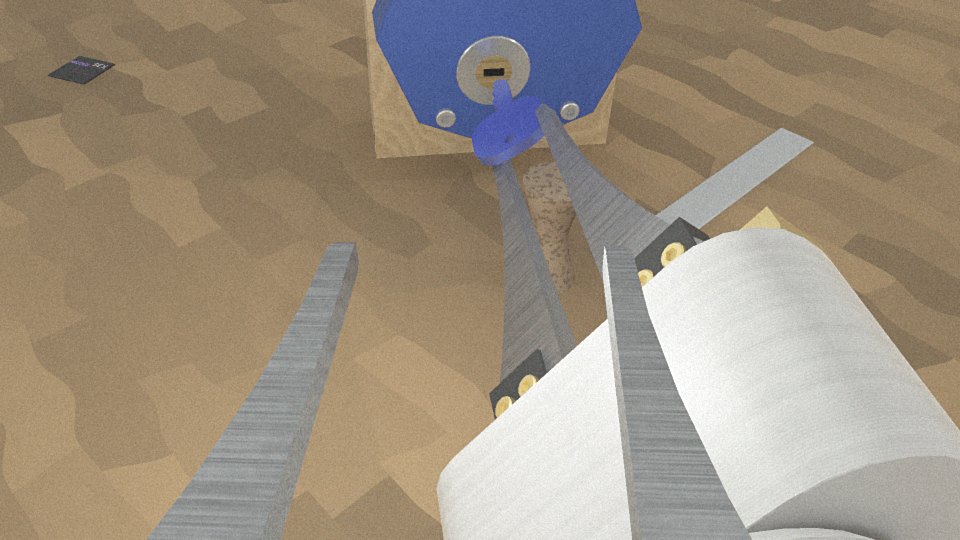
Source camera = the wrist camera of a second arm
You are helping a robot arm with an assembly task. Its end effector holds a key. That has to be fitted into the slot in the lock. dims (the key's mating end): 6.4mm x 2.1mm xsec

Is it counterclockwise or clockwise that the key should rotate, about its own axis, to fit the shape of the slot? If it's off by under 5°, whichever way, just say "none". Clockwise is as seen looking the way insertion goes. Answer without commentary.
Clockwise
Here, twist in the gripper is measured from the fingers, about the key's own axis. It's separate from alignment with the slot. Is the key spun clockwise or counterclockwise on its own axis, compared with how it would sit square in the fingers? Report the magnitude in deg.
21° clockwise
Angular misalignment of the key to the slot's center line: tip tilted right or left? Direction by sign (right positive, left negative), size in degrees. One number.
3
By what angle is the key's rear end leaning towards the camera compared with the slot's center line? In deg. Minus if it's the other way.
4
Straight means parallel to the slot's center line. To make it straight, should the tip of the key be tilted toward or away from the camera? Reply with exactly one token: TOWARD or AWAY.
TOWARD
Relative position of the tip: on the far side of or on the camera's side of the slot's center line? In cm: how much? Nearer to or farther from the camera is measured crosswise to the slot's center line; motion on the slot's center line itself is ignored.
0.16 cm to the camera's side
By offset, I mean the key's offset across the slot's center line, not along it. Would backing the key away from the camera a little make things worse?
No
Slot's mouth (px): (493, 72)
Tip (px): (497, 83)
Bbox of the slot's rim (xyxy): [483, 67, 504, 76]
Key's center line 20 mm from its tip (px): (505, 112)
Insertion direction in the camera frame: [-0.16, -0.65, 0.74]
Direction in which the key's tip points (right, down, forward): [-0.10, -0.62, 0.78]
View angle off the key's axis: 27°
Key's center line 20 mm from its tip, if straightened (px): (509, 114)
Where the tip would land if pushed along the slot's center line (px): (492, 68)
